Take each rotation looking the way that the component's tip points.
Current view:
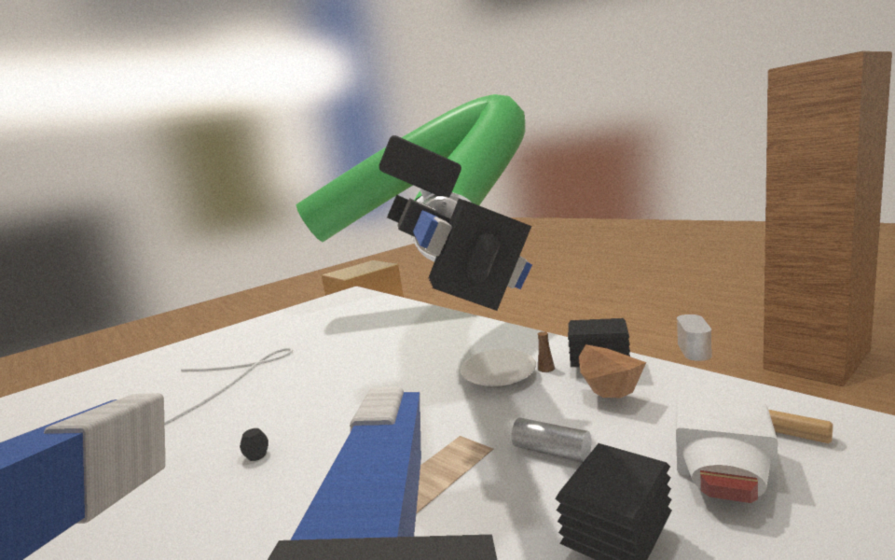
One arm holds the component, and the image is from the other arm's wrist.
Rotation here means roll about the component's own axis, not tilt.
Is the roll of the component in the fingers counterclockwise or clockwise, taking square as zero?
clockwise
